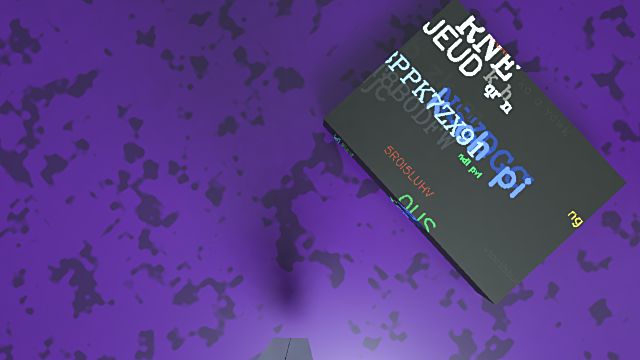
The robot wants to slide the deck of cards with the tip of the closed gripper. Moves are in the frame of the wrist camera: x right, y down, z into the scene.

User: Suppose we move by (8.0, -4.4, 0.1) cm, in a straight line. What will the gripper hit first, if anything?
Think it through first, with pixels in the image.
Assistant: Path of the gripper's tip: (291, 346) to (500, 231)
Height above the table: 1.5 cm to 1.5 cm
After 6.3 cm, a finger hits the deck of cards at (455, 259).
Answer: The deck of cards

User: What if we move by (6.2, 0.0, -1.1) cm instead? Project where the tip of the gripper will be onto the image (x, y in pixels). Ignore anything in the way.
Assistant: (463, 358)

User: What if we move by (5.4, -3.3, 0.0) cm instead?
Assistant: (433, 260)

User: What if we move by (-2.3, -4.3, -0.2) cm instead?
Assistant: (229, 235)

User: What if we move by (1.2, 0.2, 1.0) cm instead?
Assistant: (321, 341)
